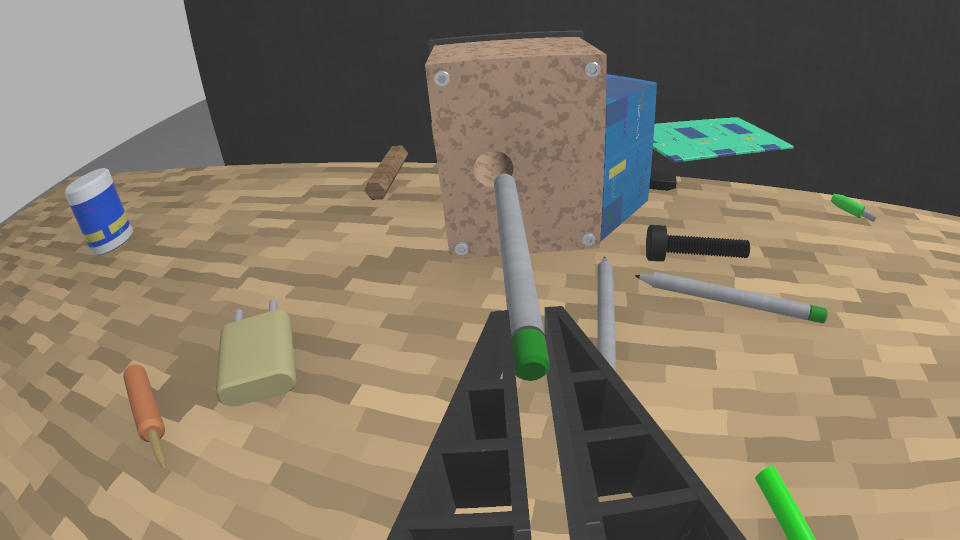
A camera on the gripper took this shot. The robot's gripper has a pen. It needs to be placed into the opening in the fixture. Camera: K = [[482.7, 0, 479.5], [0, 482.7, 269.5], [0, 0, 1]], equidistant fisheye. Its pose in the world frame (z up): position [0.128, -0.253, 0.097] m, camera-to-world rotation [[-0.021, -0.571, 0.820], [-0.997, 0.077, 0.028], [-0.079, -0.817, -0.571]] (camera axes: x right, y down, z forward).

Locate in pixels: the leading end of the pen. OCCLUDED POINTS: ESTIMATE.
[502, 173]

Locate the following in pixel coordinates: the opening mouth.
[493, 169]

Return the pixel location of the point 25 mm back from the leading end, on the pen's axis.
[507, 203]

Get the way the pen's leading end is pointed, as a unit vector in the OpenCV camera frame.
[-0.02, -0.57, 0.82]

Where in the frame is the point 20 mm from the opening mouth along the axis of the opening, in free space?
[496, 191]

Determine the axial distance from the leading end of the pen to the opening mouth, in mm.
5.6

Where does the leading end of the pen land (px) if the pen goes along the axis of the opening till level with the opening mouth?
[502, 167]

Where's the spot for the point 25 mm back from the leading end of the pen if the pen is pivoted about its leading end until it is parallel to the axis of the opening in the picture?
[507, 203]

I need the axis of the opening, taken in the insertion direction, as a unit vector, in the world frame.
[1.00, 0.00, 0.00]

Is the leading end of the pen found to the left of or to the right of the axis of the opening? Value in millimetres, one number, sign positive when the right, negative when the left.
3.3

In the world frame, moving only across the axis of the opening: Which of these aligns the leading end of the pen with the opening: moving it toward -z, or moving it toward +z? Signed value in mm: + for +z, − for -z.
-0.4

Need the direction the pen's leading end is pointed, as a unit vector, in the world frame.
[1.00, 0.00, 0.00]
